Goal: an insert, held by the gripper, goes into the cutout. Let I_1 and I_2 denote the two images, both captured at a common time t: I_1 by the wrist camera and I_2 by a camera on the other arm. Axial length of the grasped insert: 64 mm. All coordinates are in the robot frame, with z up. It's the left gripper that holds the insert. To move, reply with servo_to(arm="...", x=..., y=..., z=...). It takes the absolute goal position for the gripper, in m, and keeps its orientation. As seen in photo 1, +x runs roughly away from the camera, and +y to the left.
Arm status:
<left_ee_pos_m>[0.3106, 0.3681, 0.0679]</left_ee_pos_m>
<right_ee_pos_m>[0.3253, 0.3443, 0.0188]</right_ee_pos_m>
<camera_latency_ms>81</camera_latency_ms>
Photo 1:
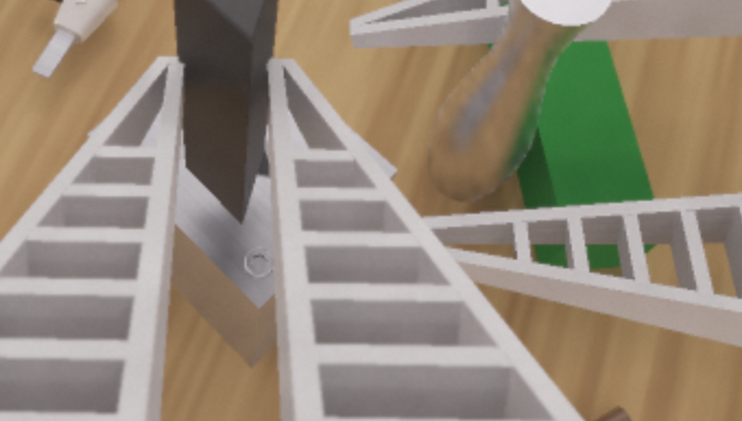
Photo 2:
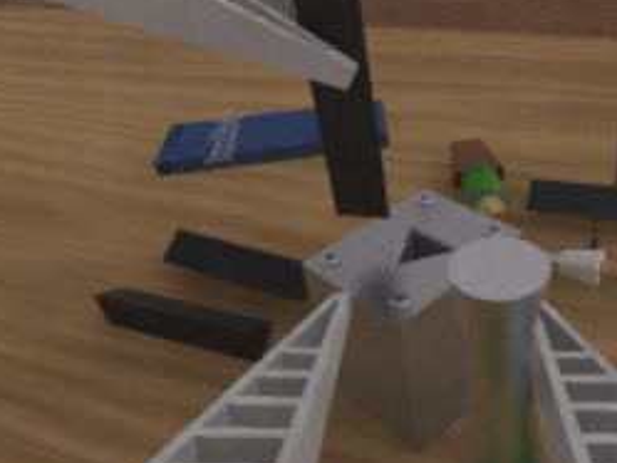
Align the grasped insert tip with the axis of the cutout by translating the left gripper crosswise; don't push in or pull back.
servo_to(arm="left", x=0.3225, y=0.3669, z=0.0679)
